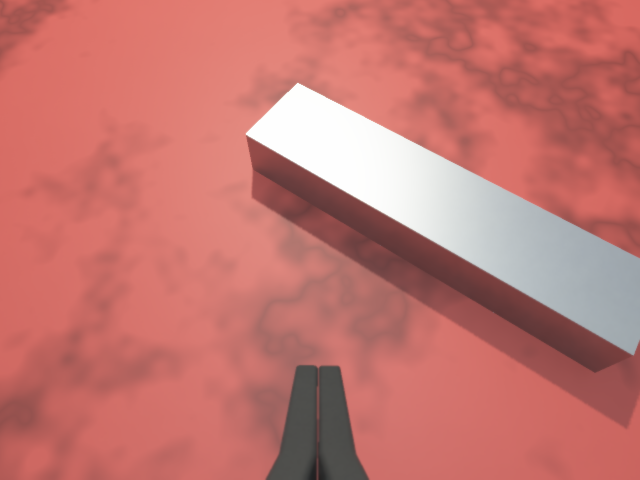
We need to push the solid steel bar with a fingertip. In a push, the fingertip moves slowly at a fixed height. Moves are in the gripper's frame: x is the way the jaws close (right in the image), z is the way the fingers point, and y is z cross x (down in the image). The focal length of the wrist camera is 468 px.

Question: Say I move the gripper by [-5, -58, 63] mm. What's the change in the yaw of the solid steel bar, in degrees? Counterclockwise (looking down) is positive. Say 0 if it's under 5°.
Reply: -17
